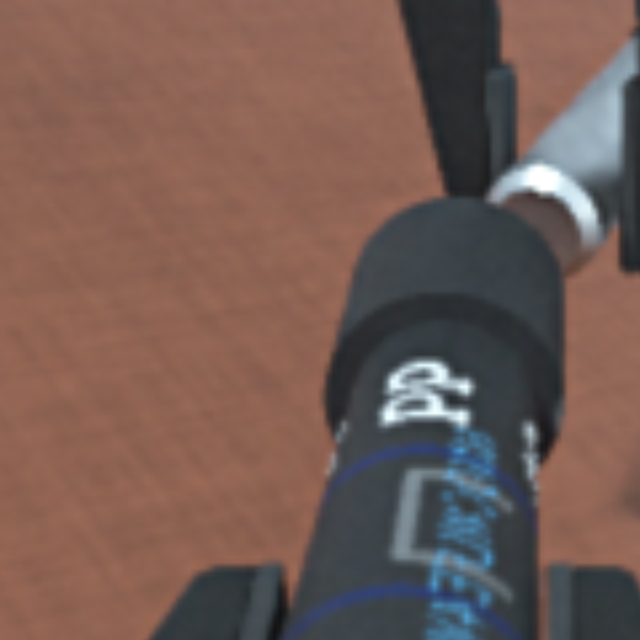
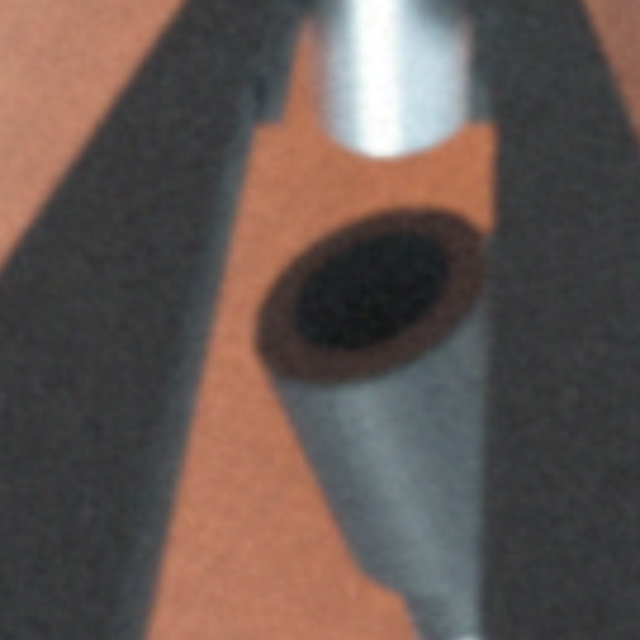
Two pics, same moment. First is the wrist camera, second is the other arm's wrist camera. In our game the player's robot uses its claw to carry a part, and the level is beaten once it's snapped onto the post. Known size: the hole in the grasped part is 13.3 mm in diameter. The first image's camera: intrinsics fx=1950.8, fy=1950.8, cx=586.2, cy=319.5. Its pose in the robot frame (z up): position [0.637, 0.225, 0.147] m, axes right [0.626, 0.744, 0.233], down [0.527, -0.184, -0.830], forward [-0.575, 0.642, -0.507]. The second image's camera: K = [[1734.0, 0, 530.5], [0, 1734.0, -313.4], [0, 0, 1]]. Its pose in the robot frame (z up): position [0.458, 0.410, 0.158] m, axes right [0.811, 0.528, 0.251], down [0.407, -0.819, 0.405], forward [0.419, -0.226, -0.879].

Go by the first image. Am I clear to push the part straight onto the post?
Not yet. Tilt the part's rear end 17° to the left, pivoting on its leading end. Shift the part 2.3 mm to the right. Then push it straight on.
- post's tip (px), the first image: (536, 231)
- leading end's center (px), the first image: (458, 295)
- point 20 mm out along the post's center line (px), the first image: (469, 311)
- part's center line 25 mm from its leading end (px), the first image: (442, 420)
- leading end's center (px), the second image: (371, 289)
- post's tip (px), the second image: (393, 116)
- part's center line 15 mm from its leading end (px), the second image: (430, 429)
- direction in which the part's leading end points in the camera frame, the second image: [-0.29, -0.89, -0.36]
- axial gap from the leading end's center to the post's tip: 16.6 mm
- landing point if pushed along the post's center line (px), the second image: (363, 114)
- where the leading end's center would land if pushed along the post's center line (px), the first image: (514, 230)
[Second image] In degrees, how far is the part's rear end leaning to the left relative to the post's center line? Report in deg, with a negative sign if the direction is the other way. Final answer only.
-17
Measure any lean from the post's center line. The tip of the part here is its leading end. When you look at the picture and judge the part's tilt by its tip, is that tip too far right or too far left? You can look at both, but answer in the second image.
The tip is too far left.
